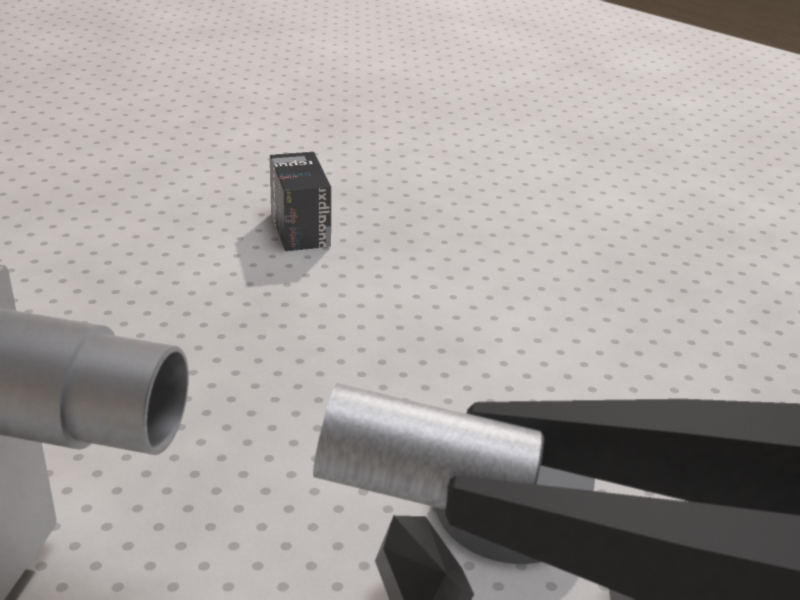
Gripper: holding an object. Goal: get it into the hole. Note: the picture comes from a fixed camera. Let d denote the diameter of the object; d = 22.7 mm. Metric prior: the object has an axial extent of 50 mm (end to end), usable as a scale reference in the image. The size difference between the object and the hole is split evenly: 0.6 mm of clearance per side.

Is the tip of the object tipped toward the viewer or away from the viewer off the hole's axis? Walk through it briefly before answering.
If it were straight, the object would be seen about 78° from end-on
It's seen about 84° from end-on
Its tail end leans 84 - 78 = 6° away from the viewer, so its tip points toward the viewer
Answer: Toward
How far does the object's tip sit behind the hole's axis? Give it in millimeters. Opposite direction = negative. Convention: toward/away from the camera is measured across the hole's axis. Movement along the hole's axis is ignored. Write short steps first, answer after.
Tip at (325, 430), hole at (168, 400)
Gap along the axis ≈ 39.3 mm
Pushed straight in, it lands at (168, 402)
Its miss has a component of 1.2 px away from the viewer
Scale that way ≈ 1.5 px/mm
Offset = 1.2 / 1.5 = 0.8 mm
Answer: 0.8
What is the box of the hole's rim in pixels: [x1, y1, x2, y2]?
[146, 351, 187, 449]
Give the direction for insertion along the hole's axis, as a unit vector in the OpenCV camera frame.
[-0.98, -0.15, 0.15]
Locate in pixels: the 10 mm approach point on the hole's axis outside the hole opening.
(207, 407)
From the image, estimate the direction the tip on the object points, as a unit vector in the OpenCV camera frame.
[-0.97, -0.23, 0.06]
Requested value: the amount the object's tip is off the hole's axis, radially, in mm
0.9 mm
